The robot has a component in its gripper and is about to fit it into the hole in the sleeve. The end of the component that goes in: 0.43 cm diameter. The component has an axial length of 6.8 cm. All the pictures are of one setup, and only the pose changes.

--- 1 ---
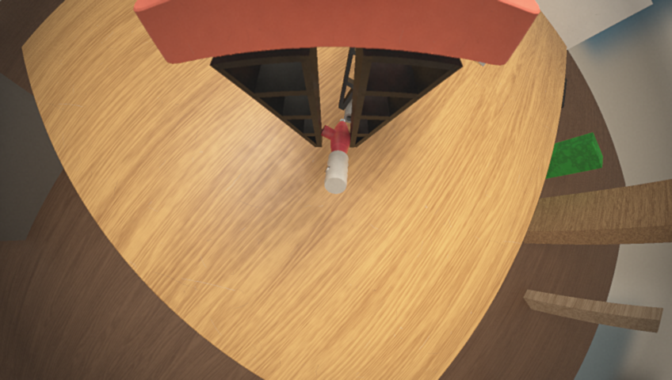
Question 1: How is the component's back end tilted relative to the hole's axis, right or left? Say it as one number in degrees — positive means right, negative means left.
1
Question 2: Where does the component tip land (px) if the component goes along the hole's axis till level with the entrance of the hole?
[342, 120]

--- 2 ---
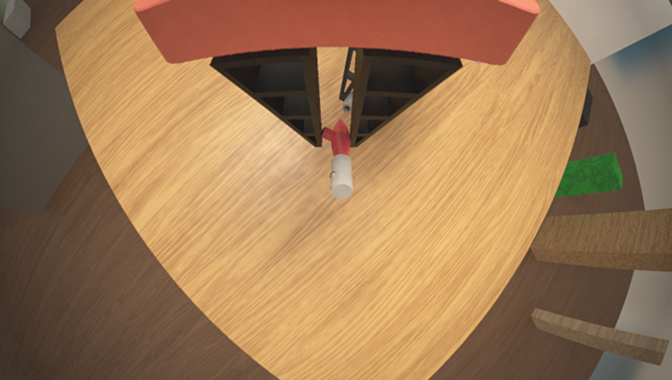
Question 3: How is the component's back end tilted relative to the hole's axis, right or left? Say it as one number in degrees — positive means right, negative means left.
11
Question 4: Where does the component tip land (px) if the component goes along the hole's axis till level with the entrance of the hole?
[344, 108]

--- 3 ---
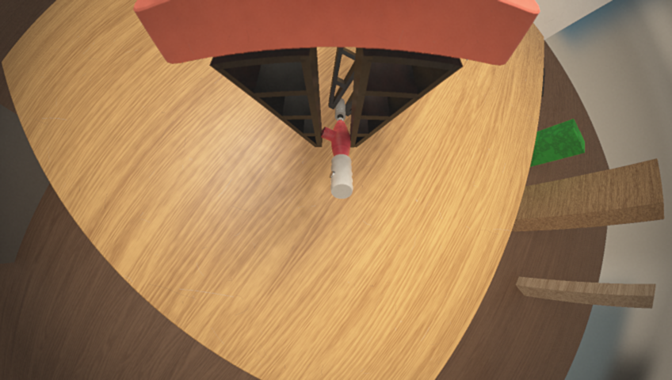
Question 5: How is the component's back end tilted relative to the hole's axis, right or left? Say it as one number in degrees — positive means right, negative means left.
0
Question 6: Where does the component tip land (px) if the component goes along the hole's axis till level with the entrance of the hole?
[340, 116]
